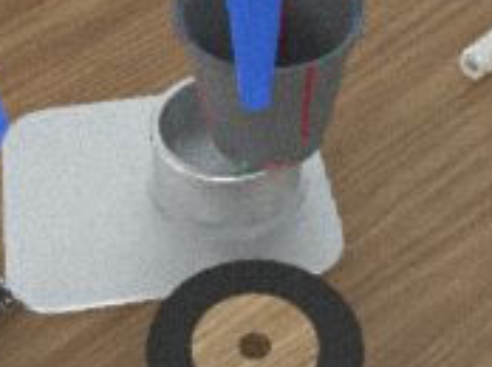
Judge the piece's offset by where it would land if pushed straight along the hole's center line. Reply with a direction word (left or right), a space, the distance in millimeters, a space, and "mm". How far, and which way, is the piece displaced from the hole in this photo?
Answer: right 10.1 mm
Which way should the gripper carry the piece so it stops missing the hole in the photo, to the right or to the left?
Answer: It should carry it to the left.
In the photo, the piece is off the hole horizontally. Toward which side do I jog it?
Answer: The left side
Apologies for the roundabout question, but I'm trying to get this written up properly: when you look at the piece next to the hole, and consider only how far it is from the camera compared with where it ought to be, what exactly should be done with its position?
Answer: Move it farther from the camera
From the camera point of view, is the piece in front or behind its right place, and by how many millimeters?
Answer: In front, 2.5 mm
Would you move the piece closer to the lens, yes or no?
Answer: No
